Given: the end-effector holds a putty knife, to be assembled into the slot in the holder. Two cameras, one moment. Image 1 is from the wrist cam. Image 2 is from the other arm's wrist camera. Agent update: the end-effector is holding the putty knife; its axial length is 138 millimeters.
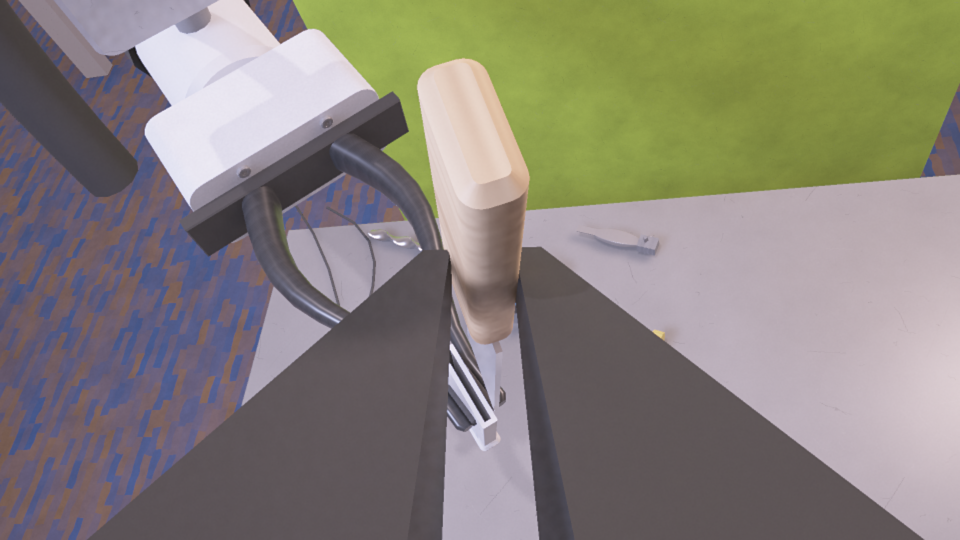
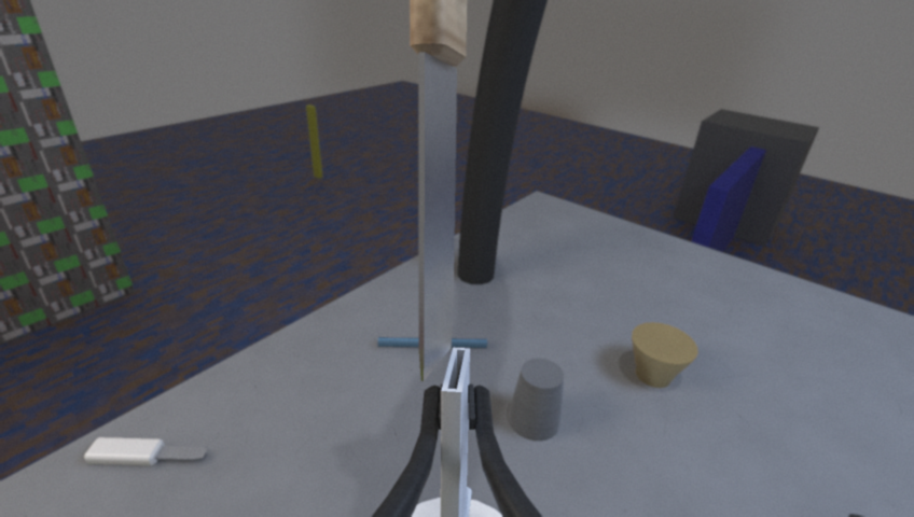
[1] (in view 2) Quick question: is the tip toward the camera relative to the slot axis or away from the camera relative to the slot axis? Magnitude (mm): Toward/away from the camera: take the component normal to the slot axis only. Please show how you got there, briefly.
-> Tip at [437, 363], slot at [457, 367]
Gap along the axis ≈ 0.8 mm
Pushed straight in, it lands at [437, 366]
Its miss has a component of 1.2 px away from the camera
Scale that way ≈ 1.66 px/mm
Offset = 1.2 / 1.66 = 0.7 mm
=> Away, 0.7 mm

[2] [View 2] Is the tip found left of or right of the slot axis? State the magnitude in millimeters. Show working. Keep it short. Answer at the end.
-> Tip at [437, 363], slot at [457, 367]
Gap along the axis ≈ 0.8 mm
Pushed straight in, it lands at [437, 366]
Its miss has a component of 20.0 px left
Scale that way ≈ 3.83 px/mm
Offset = 20.0 / 3.83 = 5.2 mm
=> Left, 5.2 mm

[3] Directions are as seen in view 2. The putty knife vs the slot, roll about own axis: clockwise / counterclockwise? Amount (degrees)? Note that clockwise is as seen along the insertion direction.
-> Clockwise, 12°

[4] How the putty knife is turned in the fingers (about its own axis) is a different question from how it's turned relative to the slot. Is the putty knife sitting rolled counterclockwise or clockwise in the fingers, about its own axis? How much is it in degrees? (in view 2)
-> Counterclockwise, 18°
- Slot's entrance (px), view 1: [467, 385]
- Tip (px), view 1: [483, 376]
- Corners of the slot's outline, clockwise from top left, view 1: [443, 353], [450, 349], [491, 418], [484, 422]
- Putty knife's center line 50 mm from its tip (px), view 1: [481, 331]
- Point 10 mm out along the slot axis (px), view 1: [466, 378]
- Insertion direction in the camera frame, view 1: [0.01, 0.34, 0.94]
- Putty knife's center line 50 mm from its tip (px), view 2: [438, 169]
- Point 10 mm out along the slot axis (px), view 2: [457, 331]
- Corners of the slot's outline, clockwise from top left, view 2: [457, 349], [465, 350], [456, 389], [447, 388]
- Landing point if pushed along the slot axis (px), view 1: [483, 376]

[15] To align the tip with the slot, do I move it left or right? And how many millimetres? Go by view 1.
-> Left, 4.6 mm
